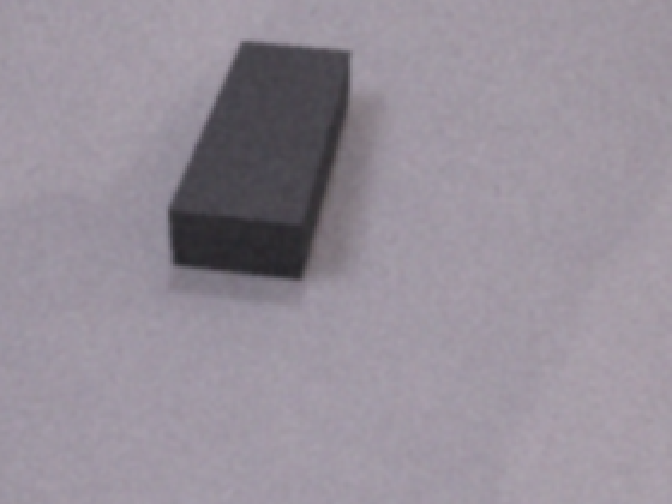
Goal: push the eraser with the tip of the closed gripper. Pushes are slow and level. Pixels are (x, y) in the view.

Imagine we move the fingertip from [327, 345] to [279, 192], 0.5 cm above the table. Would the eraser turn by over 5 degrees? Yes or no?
No
